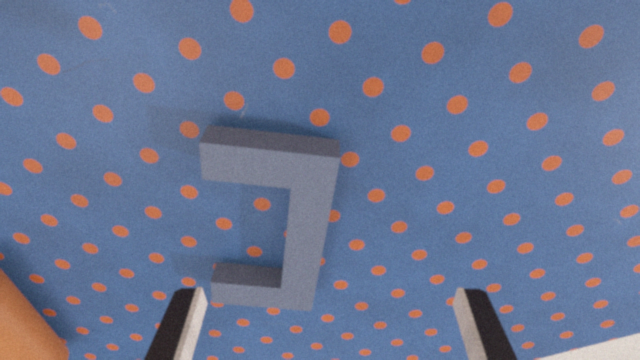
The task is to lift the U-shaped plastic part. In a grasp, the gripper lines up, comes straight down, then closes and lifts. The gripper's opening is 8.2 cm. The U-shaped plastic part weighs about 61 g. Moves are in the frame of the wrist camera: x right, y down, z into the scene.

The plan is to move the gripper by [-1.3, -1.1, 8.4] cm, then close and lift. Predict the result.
It's held firmly, and lifts cleanly.
